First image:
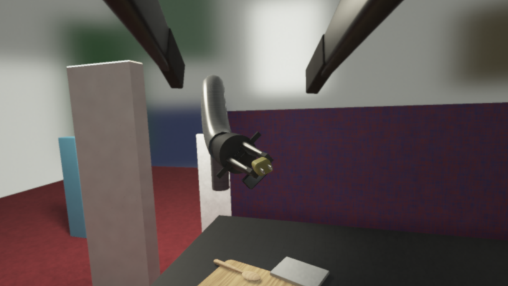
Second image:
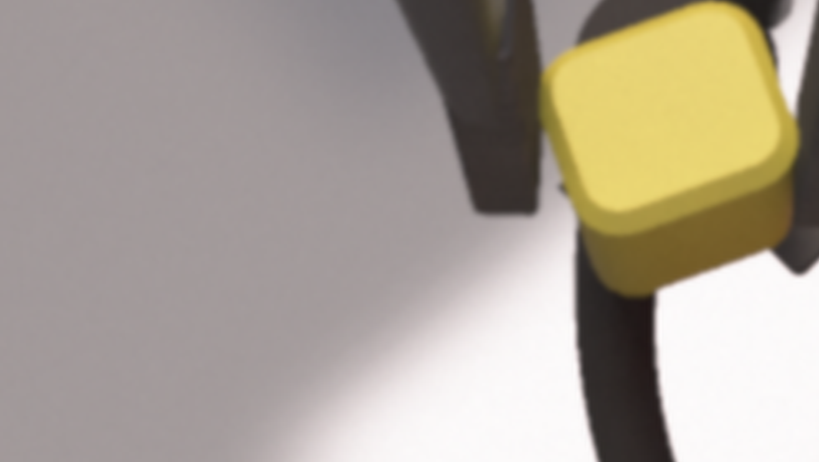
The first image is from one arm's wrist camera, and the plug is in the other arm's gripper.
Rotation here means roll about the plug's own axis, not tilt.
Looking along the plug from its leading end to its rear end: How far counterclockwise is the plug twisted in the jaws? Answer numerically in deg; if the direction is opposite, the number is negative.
-21.4
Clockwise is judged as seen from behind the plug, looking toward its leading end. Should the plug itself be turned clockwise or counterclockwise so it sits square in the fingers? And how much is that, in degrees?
clockwise, 21.4 degrees
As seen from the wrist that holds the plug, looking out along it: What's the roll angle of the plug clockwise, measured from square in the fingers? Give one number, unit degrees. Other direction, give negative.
-21.4
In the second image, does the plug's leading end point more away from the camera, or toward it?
away
